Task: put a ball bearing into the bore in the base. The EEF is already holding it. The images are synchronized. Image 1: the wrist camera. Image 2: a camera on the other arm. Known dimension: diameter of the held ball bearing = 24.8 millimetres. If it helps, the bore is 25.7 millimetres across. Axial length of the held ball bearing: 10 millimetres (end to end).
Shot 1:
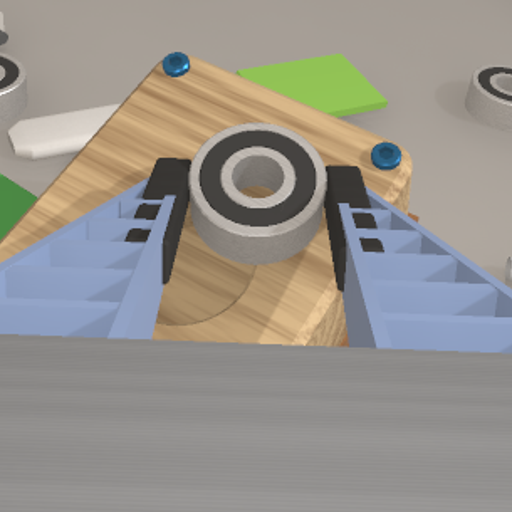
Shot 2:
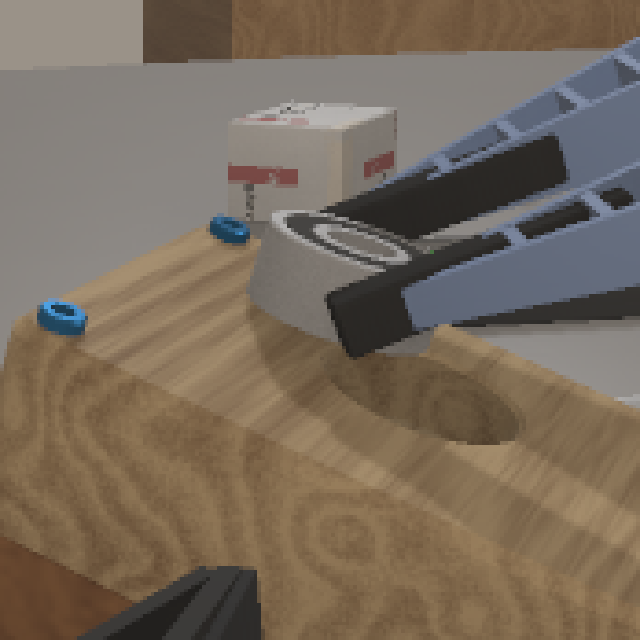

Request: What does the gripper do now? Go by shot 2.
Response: Swing the ball bearing's rear end 6° to the near side, pivoting on its leading end. Move the ball bearing 13.4 mm right and 9.5 mm to the near side. Then slide it straight in.
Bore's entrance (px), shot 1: (184, 257)
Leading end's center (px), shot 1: (256, 206)
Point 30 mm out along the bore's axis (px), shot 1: (156, 163)
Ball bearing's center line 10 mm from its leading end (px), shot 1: (258, 176)
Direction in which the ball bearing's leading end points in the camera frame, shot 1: [-0.05, 0.59, 0.81]
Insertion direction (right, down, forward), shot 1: [0.06, 0.59, 0.80]
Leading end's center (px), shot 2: (338, 316)
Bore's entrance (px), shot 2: (424, 389)
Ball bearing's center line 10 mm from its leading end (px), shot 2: (361, 244)
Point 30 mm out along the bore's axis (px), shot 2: (507, 171)
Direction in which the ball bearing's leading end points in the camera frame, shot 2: [-0.35, 0.91, 0.22]
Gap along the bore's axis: 1.7 mm
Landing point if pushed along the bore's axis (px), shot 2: (334, 328)
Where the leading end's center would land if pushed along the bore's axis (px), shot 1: (257, 211)

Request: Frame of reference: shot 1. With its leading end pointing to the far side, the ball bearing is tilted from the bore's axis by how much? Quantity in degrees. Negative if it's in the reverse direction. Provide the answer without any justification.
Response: 2

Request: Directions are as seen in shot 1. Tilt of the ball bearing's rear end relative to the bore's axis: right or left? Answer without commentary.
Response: Right
